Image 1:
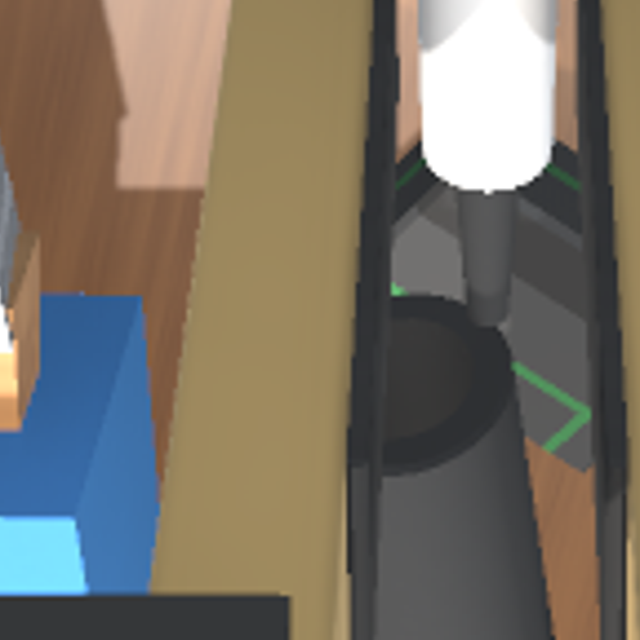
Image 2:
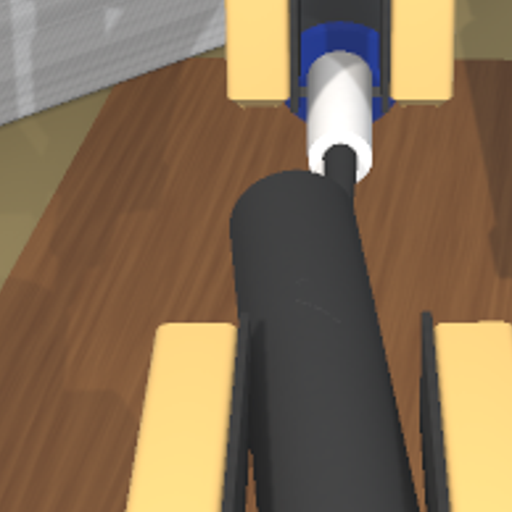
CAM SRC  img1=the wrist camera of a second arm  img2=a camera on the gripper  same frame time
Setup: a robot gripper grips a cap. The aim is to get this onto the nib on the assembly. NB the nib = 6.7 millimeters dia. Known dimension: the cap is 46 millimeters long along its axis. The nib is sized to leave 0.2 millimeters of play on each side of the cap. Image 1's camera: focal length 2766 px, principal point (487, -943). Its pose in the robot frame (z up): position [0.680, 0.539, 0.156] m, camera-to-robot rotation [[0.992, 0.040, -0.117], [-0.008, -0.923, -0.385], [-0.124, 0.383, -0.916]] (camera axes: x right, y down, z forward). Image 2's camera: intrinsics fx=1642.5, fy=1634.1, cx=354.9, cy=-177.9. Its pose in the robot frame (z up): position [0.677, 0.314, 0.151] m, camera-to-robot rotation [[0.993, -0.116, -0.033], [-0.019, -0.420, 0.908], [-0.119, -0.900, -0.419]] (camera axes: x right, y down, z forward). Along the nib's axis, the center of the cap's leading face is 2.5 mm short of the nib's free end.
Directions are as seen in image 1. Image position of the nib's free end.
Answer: (487, 311)
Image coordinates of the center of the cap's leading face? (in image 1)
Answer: (398, 377)
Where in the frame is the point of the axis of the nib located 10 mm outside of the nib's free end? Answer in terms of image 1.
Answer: (487, 472)
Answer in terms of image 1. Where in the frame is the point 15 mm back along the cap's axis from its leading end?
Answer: (438, 607)
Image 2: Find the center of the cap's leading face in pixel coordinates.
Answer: (292, 221)
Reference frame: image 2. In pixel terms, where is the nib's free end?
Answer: (340, 219)
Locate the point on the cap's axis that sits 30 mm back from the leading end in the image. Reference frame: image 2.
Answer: (332, 475)
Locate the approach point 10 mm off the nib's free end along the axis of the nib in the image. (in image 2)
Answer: (340, 289)
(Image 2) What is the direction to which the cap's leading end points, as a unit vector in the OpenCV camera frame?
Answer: [-0.13, -0.38, 0.92]
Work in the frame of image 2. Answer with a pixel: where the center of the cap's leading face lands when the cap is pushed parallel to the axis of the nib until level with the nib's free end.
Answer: (292, 204)
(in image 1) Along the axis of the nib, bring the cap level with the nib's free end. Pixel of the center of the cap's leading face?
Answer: (398, 336)
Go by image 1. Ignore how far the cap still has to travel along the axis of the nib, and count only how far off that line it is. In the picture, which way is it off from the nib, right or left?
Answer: left
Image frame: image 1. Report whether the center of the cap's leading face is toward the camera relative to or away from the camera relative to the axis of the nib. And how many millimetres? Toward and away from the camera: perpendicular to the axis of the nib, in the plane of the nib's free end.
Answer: Toward, 1.5 mm
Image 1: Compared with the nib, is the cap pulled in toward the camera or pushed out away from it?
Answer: Pulled in
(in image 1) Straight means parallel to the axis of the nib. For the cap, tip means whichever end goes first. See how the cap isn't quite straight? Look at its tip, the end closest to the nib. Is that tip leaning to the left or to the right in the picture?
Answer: Left
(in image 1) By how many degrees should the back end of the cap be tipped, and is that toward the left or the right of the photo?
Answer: 7°, toward the left.
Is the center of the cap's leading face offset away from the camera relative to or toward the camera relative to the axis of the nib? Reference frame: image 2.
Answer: Toward
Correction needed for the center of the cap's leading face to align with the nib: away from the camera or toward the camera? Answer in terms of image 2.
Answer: Away
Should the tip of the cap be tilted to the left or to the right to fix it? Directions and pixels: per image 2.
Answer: The tip should be tilted to the right.
